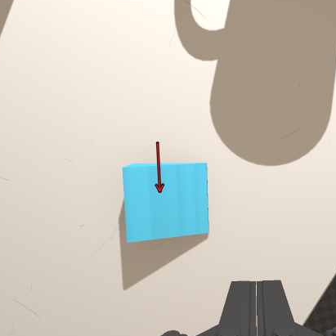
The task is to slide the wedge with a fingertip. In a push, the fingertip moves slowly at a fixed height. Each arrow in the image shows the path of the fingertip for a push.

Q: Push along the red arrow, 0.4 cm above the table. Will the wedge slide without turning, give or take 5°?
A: Yes.
